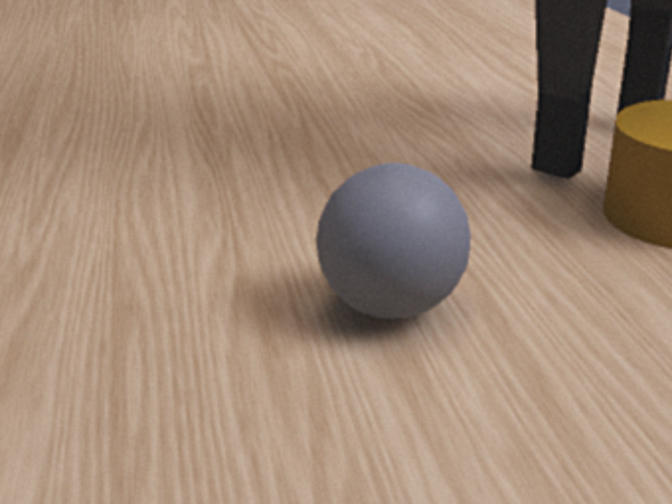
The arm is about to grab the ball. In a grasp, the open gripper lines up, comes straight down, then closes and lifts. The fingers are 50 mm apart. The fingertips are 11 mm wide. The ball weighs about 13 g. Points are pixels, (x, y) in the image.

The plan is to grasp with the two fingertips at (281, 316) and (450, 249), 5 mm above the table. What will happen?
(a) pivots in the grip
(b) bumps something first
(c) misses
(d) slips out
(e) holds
e
